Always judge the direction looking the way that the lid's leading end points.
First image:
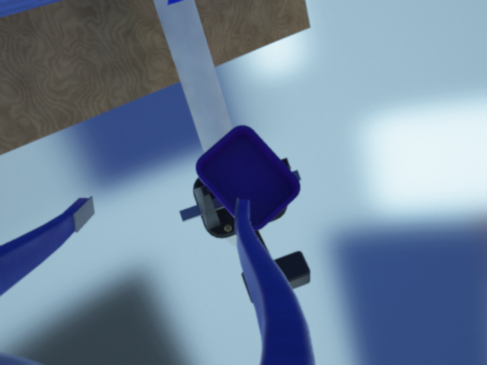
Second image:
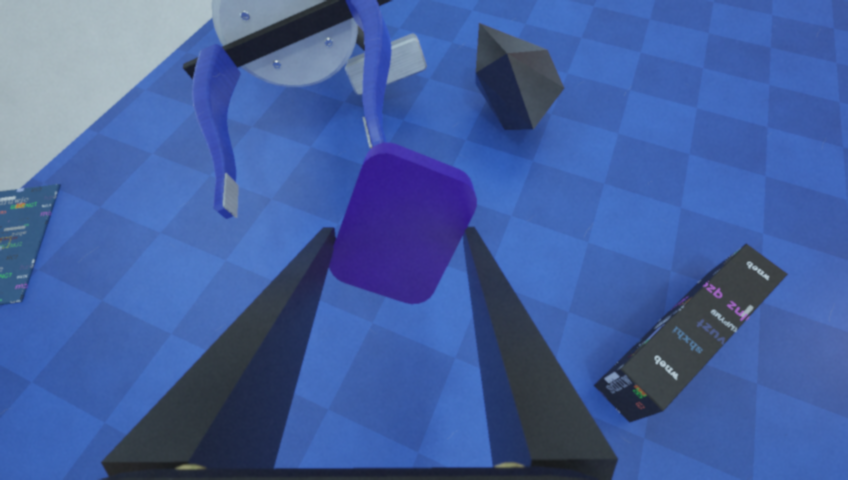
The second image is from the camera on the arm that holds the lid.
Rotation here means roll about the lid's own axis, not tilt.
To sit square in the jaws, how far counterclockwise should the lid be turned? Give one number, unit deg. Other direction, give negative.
22
